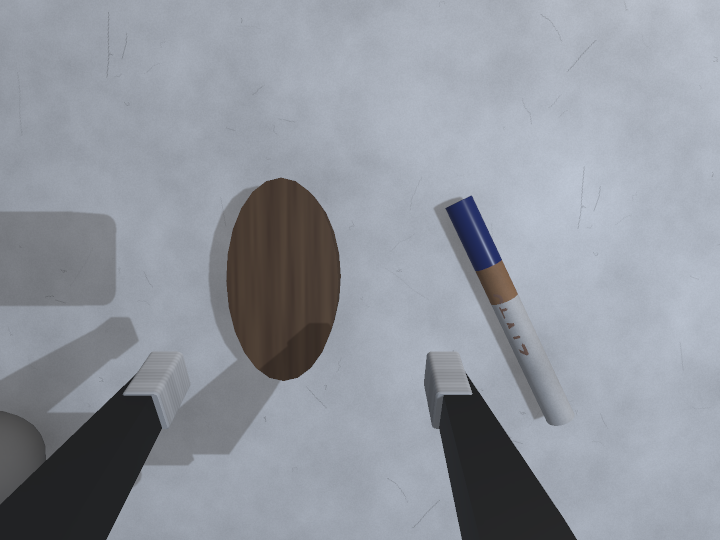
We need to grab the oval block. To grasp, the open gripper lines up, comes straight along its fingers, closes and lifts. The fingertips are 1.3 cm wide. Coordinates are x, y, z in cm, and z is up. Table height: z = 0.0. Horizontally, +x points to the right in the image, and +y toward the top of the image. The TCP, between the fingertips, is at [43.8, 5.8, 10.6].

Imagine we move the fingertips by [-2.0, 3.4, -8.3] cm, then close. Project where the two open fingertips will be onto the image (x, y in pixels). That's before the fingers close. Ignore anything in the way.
[213, 259] and [362, 259]

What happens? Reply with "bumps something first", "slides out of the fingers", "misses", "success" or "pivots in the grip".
success

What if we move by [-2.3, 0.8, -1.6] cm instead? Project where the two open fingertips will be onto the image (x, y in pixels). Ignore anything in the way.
[142, 334] and [356, 334]

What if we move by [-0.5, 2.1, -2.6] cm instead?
[201, 297] and [402, 297]

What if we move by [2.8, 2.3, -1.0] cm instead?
[277, 297] and [499, 297]

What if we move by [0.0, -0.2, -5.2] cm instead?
[234, 339] and [406, 339]

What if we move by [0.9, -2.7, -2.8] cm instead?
[239, 411] and [435, 411]

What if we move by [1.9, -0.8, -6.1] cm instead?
[279, 346] and [442, 346]

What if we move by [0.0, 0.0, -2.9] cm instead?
[217, 346] and [413, 346]

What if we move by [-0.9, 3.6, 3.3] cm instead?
[94, 269] and [413, 269]
